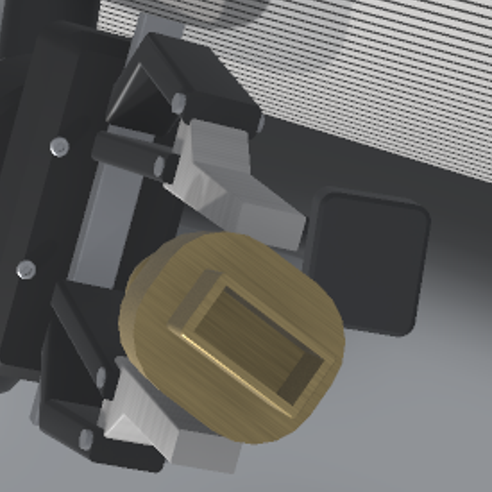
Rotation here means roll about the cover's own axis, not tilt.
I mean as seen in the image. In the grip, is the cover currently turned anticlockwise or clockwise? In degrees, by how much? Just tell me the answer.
Clockwise, 23 degrees
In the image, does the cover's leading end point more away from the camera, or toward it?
Toward
